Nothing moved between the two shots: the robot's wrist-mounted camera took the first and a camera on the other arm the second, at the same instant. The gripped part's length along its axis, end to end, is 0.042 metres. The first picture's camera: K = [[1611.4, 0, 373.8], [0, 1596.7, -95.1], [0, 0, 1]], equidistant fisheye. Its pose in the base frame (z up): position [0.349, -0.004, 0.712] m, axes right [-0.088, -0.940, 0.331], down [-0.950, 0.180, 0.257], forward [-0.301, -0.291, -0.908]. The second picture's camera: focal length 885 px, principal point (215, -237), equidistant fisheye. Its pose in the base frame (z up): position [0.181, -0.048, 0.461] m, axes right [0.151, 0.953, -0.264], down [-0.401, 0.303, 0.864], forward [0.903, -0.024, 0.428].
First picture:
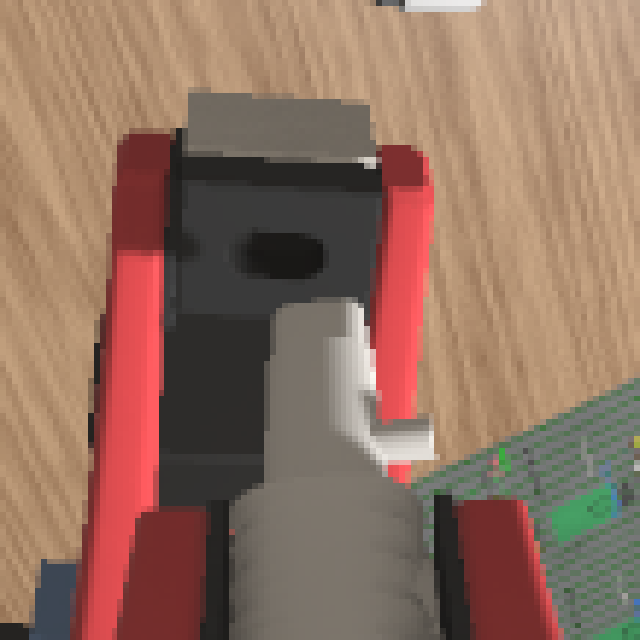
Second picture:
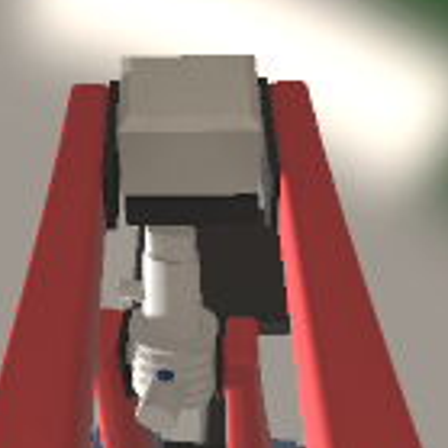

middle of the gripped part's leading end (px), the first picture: (318, 315)
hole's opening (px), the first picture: (276, 256)
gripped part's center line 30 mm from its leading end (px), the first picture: (329, 577)
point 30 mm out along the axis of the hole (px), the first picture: (283, 431)
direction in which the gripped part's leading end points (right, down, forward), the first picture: [-0.05, -0.52, 0.85]
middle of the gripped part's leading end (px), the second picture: (169, 228)
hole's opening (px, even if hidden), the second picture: (191, 188)
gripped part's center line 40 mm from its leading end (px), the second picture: (175, 378)
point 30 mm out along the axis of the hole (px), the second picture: (193, 286)
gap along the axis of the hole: 11.4 mm
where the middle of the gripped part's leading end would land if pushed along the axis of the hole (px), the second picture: (167, 187)
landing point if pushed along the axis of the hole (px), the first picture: (314, 255)

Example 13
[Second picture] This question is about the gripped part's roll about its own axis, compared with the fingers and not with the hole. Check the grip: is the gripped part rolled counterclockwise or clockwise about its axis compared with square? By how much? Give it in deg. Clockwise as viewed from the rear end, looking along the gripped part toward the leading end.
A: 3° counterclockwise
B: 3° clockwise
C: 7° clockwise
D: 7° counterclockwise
D

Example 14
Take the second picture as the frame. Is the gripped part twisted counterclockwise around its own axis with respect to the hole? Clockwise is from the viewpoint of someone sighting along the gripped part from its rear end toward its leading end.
yes

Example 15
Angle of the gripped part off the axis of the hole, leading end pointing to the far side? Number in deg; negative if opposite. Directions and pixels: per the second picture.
14

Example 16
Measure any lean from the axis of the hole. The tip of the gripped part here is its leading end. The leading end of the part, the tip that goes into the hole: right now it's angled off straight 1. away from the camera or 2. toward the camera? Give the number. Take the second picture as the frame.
1

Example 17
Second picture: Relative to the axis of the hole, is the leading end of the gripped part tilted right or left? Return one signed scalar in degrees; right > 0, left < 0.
1
